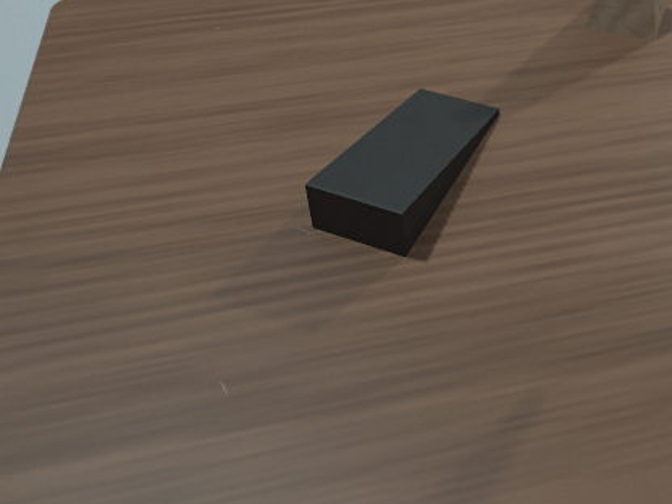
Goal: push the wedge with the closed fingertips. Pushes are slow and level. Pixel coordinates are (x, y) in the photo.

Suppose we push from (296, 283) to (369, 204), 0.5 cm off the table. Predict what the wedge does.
It slides along with almost no turn.
